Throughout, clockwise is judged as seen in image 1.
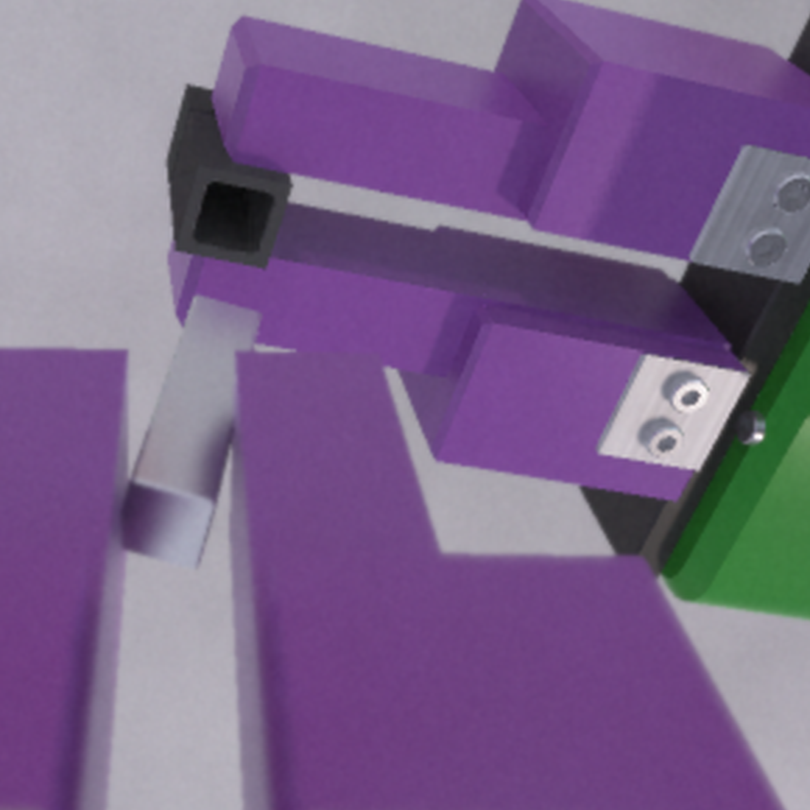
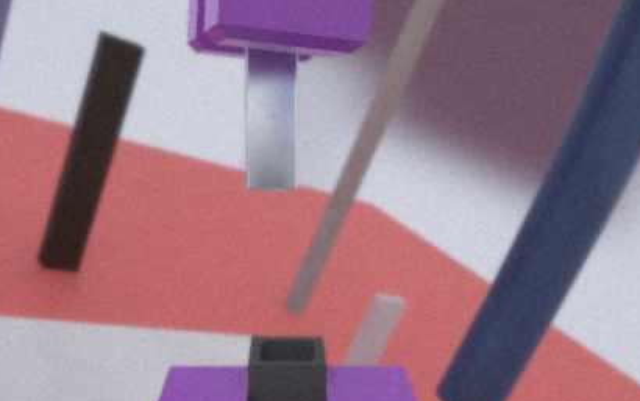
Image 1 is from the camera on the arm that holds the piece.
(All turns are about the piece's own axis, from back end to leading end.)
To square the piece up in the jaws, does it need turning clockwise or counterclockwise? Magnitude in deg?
12 degrees counterclockwise
